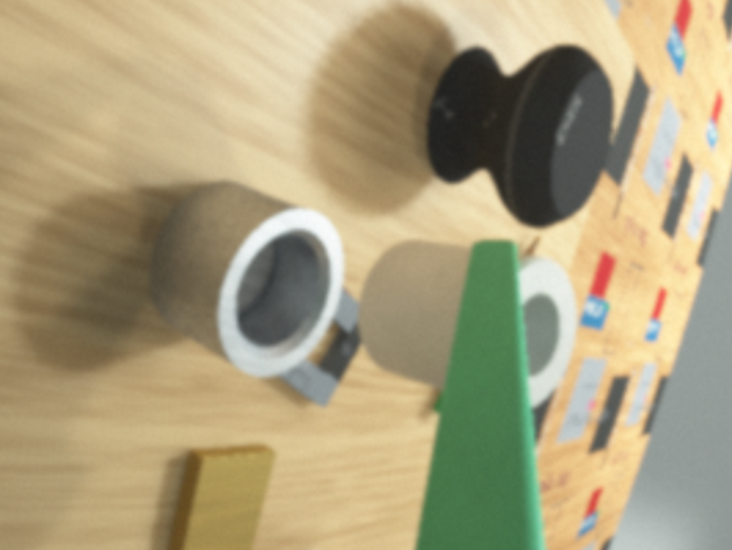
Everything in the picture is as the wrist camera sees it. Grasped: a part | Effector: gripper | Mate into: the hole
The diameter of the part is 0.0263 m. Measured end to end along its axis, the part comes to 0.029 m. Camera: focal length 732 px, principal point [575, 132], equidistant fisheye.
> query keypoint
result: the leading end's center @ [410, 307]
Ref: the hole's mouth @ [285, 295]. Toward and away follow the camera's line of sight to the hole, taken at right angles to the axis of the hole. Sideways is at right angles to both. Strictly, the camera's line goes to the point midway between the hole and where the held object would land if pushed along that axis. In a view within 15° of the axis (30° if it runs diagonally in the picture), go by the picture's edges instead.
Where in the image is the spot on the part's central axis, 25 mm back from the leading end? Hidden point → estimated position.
[515, 331]
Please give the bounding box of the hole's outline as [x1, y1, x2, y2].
[241, 237, 325, 351]
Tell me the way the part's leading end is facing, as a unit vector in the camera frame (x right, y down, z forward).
[-0.85, -0.01, 0.53]
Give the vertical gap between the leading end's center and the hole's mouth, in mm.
34 mm
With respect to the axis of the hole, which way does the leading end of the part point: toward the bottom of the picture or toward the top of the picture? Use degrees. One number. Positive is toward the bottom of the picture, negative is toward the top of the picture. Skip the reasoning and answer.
6
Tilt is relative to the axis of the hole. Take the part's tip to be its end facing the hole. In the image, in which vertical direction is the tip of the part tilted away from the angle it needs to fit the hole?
Down
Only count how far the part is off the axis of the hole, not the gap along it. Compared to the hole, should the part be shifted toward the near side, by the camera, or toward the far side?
Toward the far side, 5 mm.
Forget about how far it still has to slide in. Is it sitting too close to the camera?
Yes
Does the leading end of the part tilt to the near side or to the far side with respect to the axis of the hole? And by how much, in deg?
far side, 14°
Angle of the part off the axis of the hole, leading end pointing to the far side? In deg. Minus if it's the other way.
14
